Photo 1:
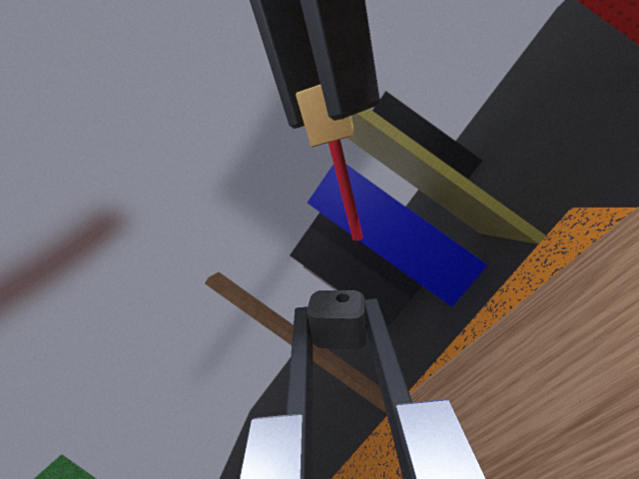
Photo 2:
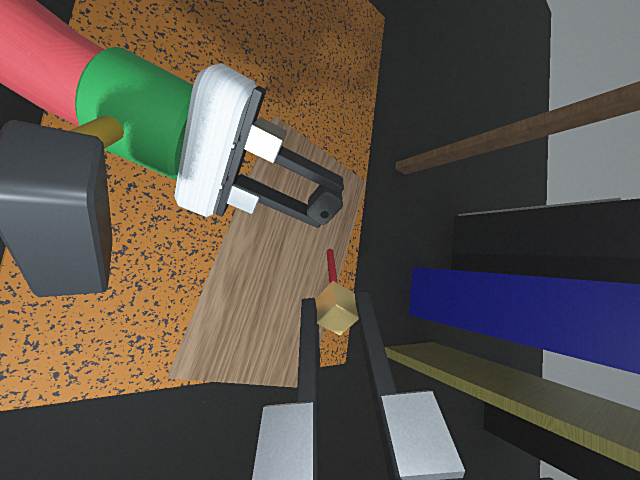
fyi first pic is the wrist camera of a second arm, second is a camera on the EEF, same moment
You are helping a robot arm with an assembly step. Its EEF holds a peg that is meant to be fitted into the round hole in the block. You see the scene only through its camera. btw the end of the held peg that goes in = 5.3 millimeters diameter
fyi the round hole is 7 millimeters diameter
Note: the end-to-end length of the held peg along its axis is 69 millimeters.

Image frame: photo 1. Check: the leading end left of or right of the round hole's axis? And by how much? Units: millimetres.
10.2 mm right
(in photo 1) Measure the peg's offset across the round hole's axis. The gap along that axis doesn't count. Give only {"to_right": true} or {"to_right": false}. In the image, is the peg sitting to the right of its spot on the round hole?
{"to_right": true}
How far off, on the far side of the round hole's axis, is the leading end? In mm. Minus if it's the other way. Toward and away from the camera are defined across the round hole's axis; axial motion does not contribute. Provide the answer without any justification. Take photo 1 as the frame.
11.5
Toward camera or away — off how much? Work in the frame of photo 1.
11.5 mm away from the camera.
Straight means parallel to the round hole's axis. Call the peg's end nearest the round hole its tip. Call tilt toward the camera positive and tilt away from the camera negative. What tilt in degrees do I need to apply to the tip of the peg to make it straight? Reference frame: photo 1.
+3°
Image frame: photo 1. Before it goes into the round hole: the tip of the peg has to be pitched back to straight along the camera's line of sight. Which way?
Toward the lens
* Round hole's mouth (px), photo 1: [342, 297]
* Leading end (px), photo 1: [357, 237]
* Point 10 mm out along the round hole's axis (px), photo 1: [341, 282]
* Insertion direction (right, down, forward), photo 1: [0.12, 0.88, 0.45]
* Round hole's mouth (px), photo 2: [324, 215]
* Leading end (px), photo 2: [329, 251]
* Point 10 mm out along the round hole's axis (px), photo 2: [324, 221]
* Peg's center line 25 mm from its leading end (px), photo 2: [332, 271]
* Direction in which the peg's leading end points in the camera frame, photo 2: [-0.03, -0.50, 0.87]
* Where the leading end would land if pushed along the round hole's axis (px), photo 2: [329, 229]
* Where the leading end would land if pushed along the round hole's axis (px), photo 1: [360, 282]
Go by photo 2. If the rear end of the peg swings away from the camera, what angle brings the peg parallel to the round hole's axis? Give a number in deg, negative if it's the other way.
9
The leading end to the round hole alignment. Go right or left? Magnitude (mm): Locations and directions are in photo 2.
3.9 mm left
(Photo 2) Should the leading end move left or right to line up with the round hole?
Left
